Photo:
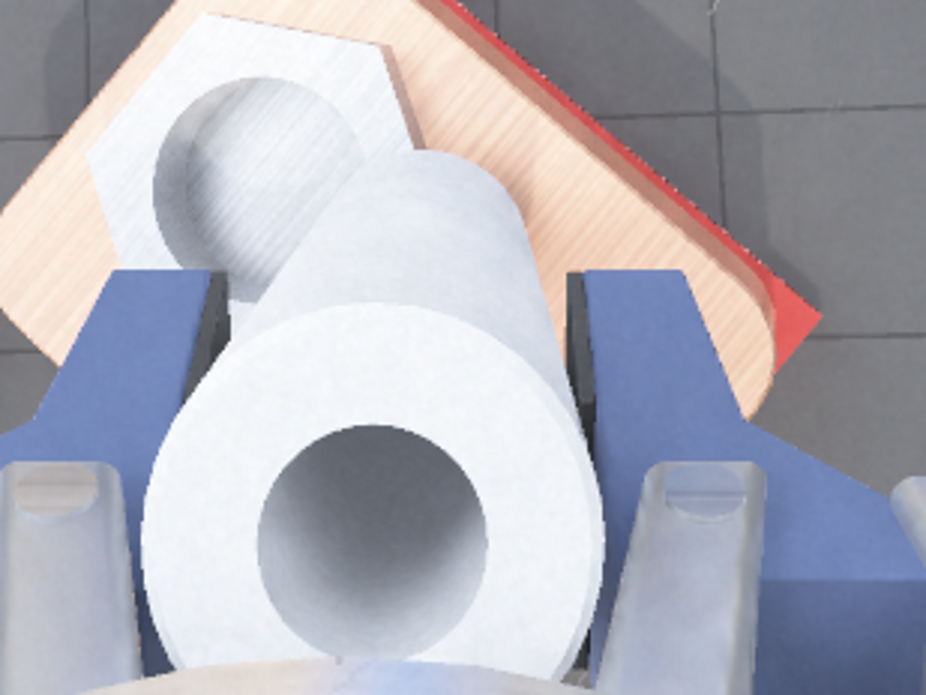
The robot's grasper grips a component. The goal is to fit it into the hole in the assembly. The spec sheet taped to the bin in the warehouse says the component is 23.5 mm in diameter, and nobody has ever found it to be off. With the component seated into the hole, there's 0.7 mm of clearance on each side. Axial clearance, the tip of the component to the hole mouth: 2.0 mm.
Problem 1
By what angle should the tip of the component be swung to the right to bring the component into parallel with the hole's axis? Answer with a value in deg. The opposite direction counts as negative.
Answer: 9

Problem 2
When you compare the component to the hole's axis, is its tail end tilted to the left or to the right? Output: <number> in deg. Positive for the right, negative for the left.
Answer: 9

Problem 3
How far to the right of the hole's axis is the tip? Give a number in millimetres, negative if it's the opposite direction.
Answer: 19

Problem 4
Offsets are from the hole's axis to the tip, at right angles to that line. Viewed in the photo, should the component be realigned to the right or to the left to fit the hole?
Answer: Left

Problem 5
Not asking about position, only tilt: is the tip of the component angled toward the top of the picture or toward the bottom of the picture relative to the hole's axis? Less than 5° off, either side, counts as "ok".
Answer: ok

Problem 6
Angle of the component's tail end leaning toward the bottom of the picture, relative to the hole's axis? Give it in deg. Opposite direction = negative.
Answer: 1

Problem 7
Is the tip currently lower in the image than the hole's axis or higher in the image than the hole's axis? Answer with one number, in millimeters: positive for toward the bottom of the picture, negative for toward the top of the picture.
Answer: 7

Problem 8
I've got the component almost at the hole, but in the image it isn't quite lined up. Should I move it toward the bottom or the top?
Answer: top

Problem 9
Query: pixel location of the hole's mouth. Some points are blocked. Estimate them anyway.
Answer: (259, 189)

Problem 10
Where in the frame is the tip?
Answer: (422, 259)

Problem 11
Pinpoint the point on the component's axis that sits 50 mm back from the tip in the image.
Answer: (408, 336)

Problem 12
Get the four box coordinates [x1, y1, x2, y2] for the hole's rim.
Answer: [152, 76, 369, 303]

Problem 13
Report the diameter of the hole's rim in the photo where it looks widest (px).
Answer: 227 px

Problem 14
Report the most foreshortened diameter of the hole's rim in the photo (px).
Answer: 215 px

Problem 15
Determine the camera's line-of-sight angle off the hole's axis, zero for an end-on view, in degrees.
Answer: 16°

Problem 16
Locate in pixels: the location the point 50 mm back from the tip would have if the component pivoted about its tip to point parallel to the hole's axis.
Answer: (314, 328)

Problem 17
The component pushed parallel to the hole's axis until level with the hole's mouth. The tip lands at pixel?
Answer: (425, 257)
